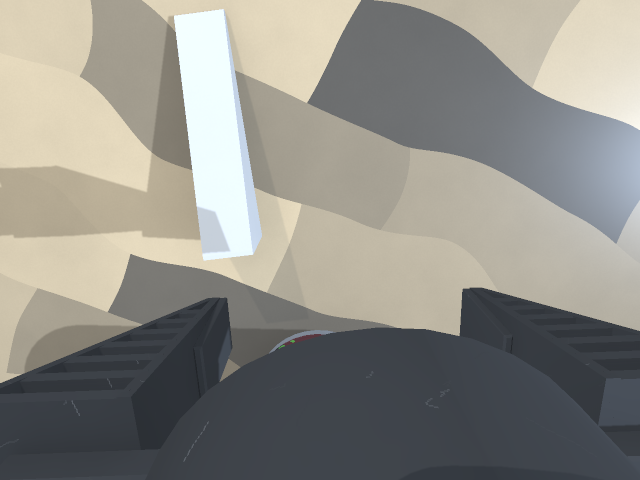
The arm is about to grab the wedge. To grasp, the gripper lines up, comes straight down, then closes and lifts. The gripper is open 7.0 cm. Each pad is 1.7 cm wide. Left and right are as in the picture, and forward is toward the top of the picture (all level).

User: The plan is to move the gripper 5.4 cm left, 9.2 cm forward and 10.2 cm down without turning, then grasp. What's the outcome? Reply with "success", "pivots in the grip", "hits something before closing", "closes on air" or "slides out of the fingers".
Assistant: success
